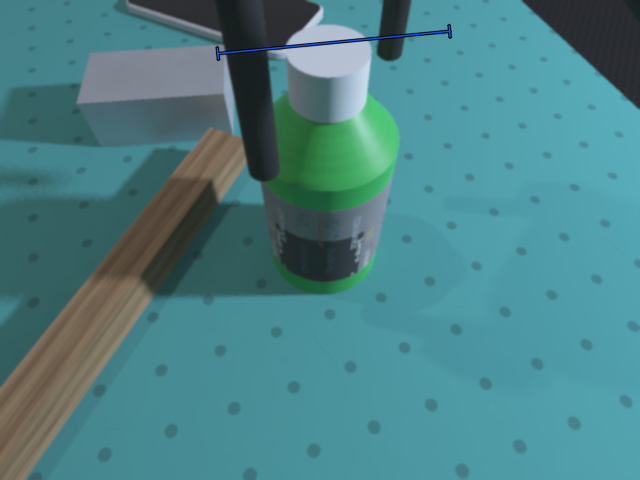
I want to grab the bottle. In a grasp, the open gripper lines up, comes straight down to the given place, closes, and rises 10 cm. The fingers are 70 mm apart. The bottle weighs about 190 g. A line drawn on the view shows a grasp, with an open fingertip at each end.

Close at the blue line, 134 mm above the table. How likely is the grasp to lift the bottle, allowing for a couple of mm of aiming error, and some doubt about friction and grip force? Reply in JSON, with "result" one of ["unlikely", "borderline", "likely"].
{"result": "unlikely"}

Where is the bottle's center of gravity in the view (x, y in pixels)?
(325, 190)
